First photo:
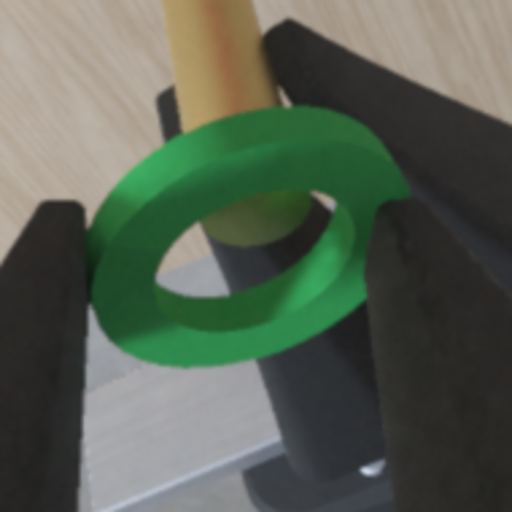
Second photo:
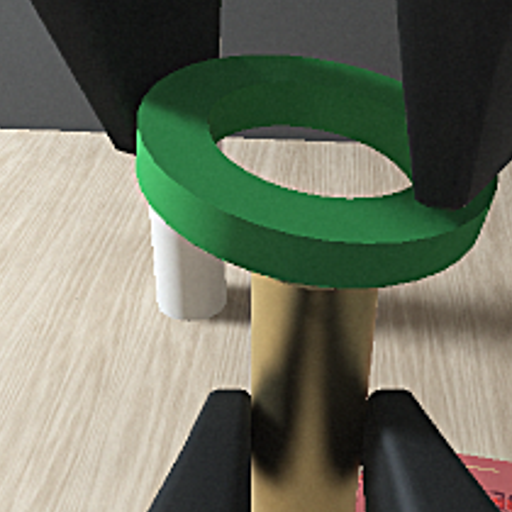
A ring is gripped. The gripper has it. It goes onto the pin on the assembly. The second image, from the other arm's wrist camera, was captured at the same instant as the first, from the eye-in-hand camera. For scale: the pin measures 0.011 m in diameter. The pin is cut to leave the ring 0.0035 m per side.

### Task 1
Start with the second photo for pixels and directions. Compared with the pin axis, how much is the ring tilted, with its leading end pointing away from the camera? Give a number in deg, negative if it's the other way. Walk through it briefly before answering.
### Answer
If it were straight, the ring would be seen about 65° from end-on
It's seen about 59° from end-on
Its rear end leans 65 - 59 = 6° closer to the camera, so its leading end points farther from the camera
Answer: 6
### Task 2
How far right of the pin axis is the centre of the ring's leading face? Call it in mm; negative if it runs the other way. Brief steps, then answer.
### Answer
Leading end at (310, 180), pin at (316, 253)
Gap along the axis ≈ 5.0 mm
Pushed straight on, it lands at (307, 233)
Its miss has a component of 9.3 px left
Scale that way ≈ 11.7 px/mm
Offset = 9.3 / 11.7 = 0.8 mm
Answer: -0.8
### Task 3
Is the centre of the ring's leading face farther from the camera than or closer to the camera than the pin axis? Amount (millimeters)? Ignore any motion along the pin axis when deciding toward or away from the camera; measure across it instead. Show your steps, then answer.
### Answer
The second photo: leading end at (310, 180), pin at (316, 253)
The first photo: leading end at (240, 230), pin at (254, 207)
Let g be the gap along the axis, d the offset away from the second photo's camera, and s the offset to the right in the second photo
s ≈ -0.8 mm
In the second photo it looks 6.1 mm out along the axis: 0.86 g + 0.51 d = 6.1
In the first photo it looks 1.7 mm out along the axis: 0.74 g - 0.65 d - 0.19 s = 1.7
Solving: g = 5.1 mm, d = 3.4 mm
Answer: Farther, 3.4 mm
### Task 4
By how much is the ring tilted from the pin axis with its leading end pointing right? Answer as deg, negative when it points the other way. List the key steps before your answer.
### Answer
Leading end at (310, 180)
10 mm back along its center line: (334, 66)
If it were straight, that would be at (315, 60)
The difference has a component of 19.3 px right
At about 13.17 px/mm, that's 19.3 / 13.17 = 1.5 mm
Its rear end leans asin(1.5 / 10) = 9° that way, so its leading end points left
Answer: -9
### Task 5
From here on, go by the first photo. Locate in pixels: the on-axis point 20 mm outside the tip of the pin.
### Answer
(297, 388)
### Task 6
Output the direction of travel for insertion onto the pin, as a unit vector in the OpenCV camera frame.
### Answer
[-0.11, -0.69, 0.72]
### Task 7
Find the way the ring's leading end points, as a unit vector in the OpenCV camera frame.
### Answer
[-0.28, -0.67, 0.69]
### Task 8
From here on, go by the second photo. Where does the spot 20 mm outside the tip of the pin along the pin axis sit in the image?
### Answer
(329, 4)
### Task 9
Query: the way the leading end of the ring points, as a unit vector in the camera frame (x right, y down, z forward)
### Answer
[-0.14, 0.73, 0.67]
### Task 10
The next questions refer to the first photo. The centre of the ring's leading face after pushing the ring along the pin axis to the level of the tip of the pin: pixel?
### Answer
(231, 190)
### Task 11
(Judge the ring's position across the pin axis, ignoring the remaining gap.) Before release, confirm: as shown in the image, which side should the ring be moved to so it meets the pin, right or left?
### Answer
Right
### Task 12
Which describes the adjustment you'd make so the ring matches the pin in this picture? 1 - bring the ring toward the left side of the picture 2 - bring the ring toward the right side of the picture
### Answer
2
